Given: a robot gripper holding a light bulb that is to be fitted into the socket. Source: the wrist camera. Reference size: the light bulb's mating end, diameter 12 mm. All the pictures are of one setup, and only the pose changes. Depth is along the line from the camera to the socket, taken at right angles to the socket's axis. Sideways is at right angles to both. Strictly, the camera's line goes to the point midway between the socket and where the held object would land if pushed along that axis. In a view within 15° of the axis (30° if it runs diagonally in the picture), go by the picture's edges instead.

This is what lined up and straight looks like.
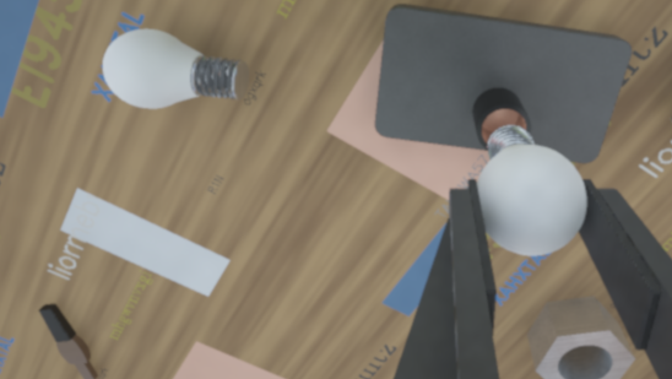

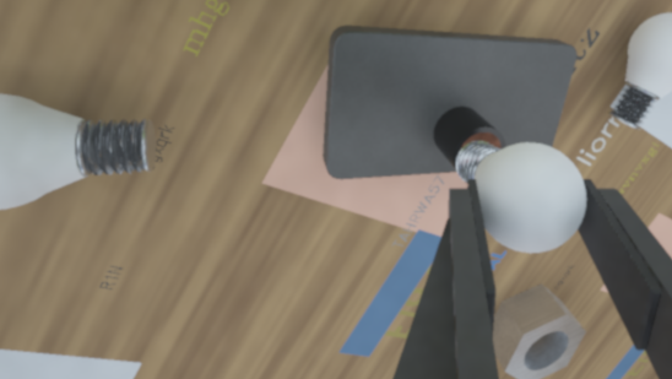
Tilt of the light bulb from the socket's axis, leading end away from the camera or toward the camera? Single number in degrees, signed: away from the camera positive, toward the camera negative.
10

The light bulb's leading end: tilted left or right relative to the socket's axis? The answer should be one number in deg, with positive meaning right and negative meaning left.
-7
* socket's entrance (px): (480, 153)
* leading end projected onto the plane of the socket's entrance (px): (473, 159)
